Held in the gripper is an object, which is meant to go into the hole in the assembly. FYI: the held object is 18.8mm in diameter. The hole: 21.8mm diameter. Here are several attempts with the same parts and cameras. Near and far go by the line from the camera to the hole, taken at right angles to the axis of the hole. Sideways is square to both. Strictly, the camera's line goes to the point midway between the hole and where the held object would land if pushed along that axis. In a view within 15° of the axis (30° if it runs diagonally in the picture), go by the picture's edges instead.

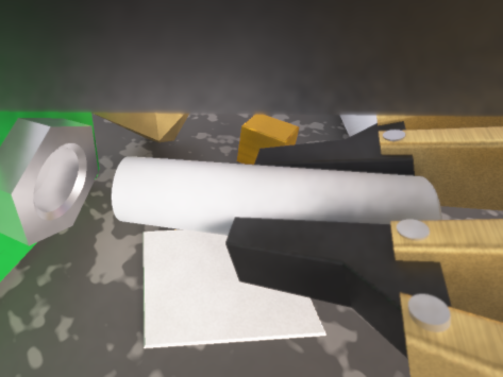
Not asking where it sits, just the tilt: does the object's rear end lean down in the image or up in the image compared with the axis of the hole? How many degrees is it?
11° up
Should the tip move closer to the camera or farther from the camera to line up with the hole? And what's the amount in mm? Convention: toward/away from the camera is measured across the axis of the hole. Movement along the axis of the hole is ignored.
3.6 mm farther
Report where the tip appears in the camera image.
(126, 188)
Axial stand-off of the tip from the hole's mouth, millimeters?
24.0 mm

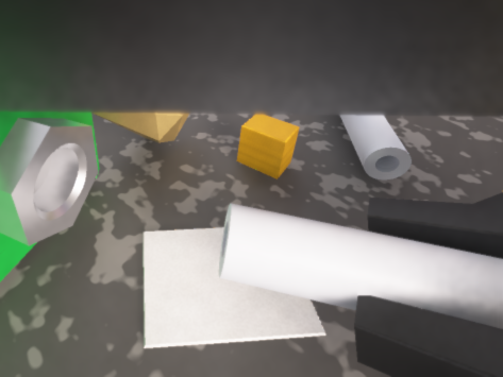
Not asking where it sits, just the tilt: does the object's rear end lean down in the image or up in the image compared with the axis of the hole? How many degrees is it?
7° up
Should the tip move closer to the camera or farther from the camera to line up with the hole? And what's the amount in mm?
2.4 mm farther
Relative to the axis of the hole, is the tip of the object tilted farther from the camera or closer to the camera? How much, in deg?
11° closer
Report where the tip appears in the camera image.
(224, 239)
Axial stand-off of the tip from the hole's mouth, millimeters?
55.0 mm

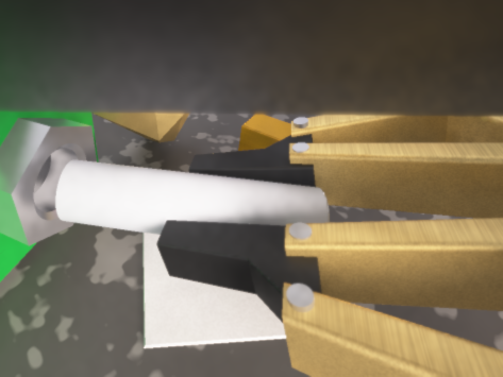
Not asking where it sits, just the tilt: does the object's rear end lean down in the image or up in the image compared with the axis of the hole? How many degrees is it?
11° up
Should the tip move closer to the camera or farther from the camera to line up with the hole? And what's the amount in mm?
3.0 mm farther
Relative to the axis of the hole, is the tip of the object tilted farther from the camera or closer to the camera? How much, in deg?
9° closer
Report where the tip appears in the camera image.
(70, 189)
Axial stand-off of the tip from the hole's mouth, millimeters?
5.8 mm

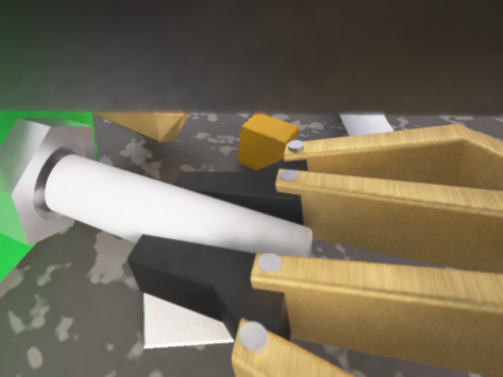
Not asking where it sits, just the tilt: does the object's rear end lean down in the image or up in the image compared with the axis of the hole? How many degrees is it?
0°
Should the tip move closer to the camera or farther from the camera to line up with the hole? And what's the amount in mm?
0.0 mm
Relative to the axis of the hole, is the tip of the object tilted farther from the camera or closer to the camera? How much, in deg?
0°
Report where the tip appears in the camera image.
(65, 182)
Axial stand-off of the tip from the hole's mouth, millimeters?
1.2 mm

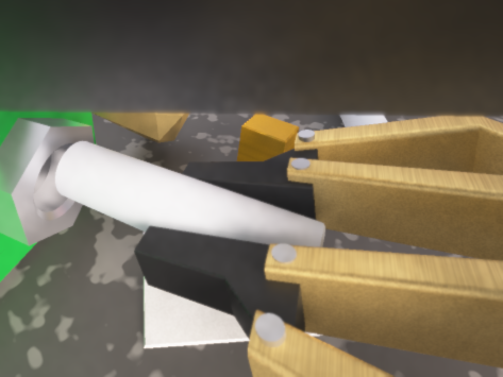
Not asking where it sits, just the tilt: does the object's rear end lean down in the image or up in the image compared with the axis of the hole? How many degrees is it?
3° down
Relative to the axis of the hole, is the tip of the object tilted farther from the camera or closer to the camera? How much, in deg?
2° farther
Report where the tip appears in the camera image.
(76, 168)
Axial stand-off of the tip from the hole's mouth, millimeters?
3.3 mm

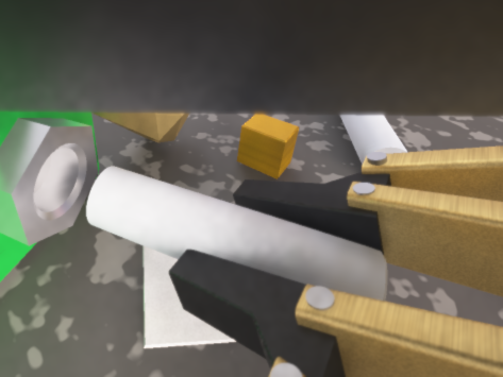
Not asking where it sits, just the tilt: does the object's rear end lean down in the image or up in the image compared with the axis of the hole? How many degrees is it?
0°
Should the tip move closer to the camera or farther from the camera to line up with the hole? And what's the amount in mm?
0.3 mm farther
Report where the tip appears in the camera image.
(105, 195)
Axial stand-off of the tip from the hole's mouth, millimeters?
16.5 mm

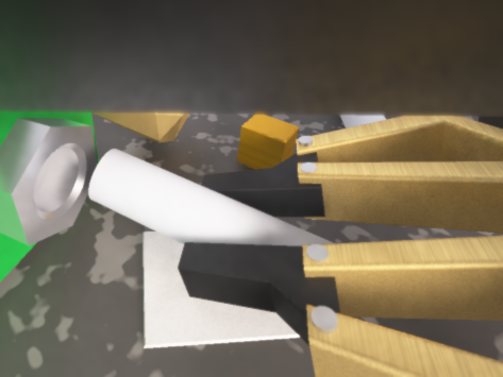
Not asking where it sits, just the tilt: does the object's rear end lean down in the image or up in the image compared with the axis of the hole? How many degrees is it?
6° down
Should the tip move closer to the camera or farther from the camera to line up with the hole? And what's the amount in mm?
7.0 mm closer
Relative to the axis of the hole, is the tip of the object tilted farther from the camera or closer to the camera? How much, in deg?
7° closer
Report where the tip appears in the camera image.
(104, 174)
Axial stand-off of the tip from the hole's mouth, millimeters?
9.9 mm

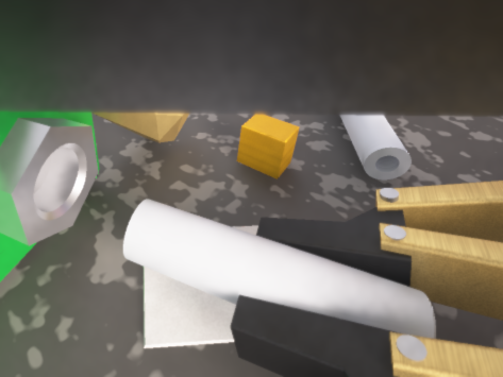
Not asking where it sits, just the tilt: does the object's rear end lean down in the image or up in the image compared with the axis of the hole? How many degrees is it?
0°
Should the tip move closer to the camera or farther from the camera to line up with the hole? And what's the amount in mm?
6.7 mm closer
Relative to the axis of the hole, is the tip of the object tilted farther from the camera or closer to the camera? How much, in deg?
0°
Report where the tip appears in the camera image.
(138, 228)
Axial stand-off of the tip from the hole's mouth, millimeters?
28.1 mm
